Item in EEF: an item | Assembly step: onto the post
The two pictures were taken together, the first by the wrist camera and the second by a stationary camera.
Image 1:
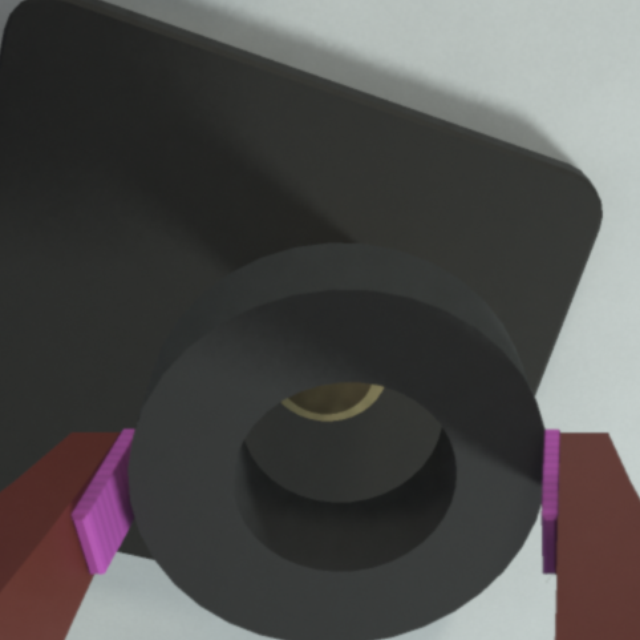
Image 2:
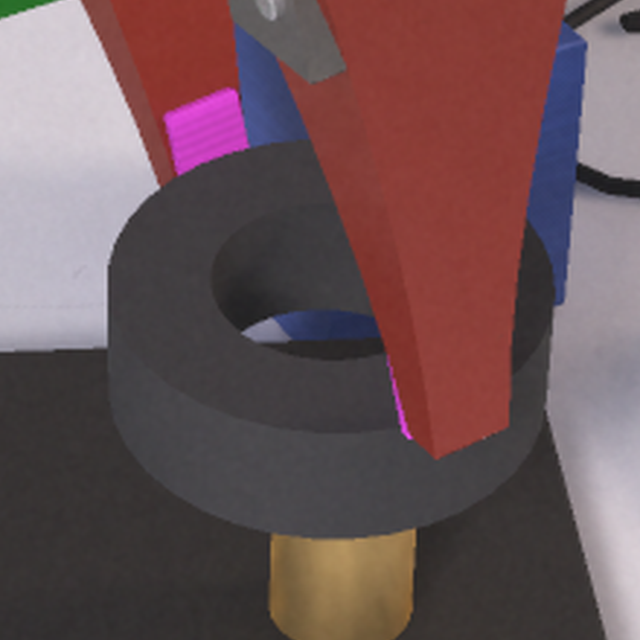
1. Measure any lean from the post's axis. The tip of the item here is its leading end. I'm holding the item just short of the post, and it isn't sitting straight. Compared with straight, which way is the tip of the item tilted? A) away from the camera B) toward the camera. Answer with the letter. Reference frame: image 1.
B
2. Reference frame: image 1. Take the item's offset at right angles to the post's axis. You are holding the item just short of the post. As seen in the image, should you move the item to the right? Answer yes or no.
No
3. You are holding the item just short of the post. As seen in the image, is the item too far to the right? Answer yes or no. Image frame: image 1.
Yes
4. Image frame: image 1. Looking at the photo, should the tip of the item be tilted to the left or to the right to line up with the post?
To the right.
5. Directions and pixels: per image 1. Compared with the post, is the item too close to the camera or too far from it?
Too far
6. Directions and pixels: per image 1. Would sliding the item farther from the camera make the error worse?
Yes
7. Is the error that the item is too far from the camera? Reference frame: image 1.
Yes
